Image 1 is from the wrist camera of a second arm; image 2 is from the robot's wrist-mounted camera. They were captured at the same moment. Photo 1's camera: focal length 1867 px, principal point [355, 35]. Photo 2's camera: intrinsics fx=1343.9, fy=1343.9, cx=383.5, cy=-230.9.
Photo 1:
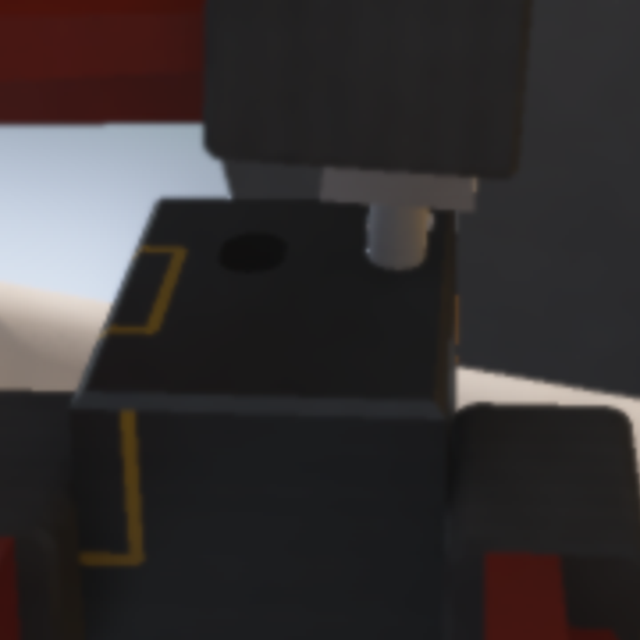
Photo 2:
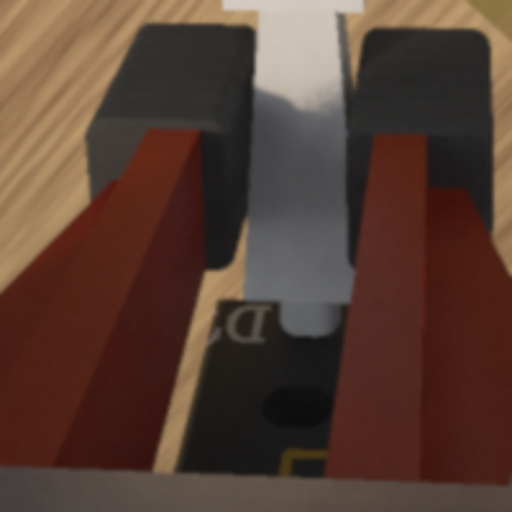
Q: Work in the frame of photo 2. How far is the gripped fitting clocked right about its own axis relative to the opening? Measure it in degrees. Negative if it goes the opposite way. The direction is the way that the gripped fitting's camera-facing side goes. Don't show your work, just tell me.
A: 0
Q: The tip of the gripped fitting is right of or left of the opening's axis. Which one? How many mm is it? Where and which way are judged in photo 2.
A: Right, 1 mm
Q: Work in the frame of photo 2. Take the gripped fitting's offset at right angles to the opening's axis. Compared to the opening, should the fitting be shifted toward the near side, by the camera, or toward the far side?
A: Toward the near side, 9 mm.
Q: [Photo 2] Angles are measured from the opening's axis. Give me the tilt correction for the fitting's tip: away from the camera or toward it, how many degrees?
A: Away from the camera, 3°
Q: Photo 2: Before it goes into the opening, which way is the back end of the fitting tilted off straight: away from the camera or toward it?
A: The back end is tilted 3° away from the camera.
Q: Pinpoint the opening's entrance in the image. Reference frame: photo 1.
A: [252, 252]
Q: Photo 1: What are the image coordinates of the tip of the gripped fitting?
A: [396, 251]
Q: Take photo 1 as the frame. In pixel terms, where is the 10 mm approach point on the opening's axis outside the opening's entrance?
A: [247, 104]
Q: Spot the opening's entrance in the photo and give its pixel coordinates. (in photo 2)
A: [297, 406]
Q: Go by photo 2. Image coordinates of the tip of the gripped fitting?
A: [310, 322]
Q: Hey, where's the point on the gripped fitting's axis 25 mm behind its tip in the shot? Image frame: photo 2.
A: [303, 54]
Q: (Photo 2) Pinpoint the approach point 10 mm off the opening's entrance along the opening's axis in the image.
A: [291, 302]
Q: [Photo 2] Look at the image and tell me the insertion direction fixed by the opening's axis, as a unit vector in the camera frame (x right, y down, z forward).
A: [0.03, 0.95, 0.32]
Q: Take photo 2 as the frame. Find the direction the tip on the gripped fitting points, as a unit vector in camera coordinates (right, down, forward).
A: [0.01, 0.96, 0.27]
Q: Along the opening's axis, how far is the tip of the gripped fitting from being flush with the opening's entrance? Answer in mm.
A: 0 mm
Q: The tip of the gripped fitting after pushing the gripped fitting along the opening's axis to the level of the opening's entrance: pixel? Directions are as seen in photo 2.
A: [310, 324]
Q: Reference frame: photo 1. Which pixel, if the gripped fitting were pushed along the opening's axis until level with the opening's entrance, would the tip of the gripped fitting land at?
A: [396, 255]
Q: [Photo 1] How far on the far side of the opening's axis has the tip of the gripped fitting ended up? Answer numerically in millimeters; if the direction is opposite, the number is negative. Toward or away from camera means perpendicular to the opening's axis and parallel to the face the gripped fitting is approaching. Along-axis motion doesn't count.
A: -1
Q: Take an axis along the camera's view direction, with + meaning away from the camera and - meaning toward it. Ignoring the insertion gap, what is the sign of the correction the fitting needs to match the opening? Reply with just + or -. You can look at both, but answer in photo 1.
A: +
